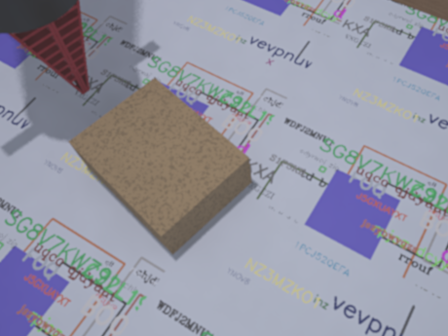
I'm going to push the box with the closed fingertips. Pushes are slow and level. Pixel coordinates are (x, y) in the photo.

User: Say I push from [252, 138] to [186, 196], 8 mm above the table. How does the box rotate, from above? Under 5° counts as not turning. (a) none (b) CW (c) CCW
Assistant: b
